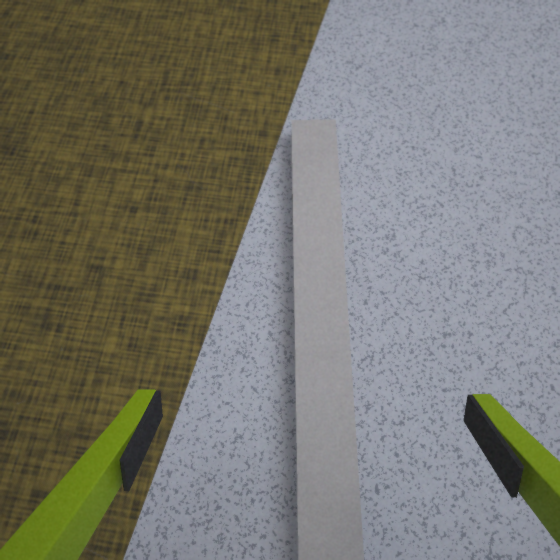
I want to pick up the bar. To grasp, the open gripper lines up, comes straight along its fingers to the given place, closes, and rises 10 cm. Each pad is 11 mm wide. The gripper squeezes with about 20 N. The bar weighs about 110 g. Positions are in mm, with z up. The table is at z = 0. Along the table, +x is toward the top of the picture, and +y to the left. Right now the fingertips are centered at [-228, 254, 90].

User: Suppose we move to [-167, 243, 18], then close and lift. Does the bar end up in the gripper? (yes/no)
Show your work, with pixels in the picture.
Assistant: Open fingertips: [226, 306] and [418, 308]
Their height above the table: 18 mm
Way in: clear.
The fingers overlap it by 1 mm from their tips.
They meet a corner or a slope.
That's too steep for friction to hold.
Answer: no

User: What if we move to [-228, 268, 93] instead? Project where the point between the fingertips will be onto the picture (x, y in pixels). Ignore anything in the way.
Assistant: [272, 404]

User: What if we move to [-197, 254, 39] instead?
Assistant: [304, 350]

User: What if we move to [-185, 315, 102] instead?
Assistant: [149, 282]

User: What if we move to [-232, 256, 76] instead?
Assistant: [306, 418]

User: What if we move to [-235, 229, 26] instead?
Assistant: [356, 431]

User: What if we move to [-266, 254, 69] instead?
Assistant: [312, 515]
